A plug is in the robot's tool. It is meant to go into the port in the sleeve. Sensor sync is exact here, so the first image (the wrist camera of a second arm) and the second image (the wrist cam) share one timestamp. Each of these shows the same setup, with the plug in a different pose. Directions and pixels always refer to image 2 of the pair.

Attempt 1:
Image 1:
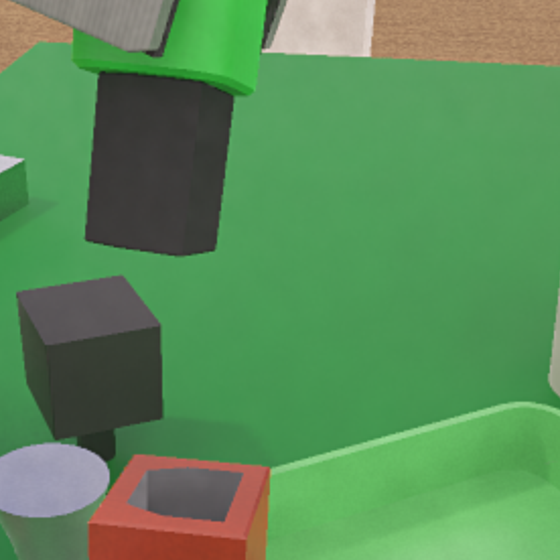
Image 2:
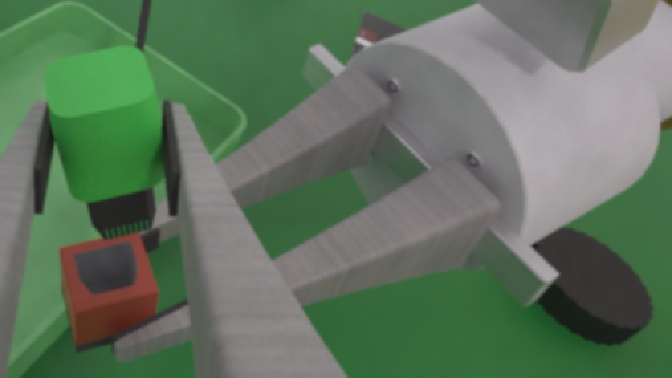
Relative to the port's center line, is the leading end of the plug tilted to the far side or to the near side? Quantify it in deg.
Near side, 2°
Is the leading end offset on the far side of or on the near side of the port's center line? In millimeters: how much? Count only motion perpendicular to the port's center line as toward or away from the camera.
Near side, 3.5 mm
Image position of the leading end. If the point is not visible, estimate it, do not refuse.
(123, 214)
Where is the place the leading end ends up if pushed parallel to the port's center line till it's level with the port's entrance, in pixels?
(119, 281)

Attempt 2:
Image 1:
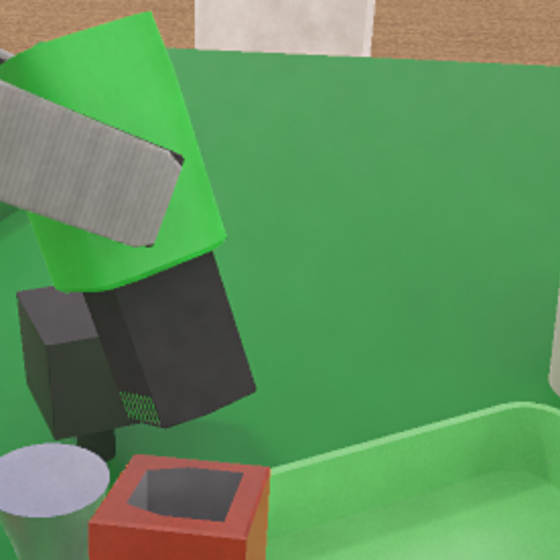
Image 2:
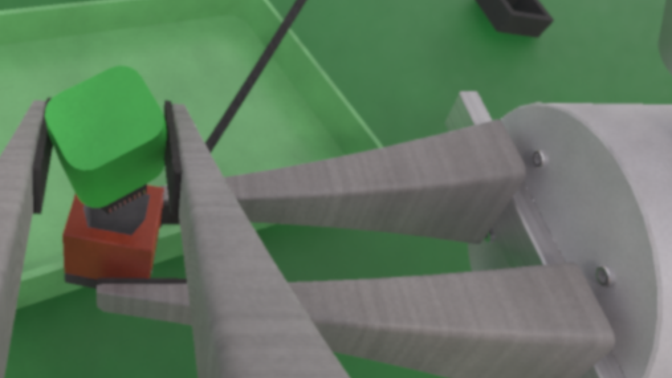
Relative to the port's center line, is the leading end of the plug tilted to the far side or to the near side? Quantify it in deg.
Far side, 20°
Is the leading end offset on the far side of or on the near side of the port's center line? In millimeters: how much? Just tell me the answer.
Far side, 0.1 mm
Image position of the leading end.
(116, 182)
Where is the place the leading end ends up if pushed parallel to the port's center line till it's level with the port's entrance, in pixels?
(114, 209)
